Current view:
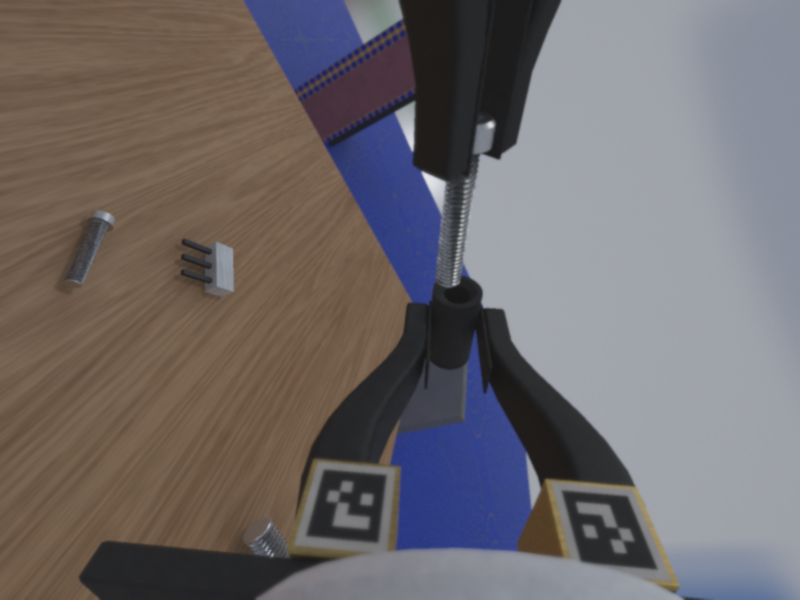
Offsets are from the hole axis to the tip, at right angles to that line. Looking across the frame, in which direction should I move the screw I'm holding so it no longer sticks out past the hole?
To the right.

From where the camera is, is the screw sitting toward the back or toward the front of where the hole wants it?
front
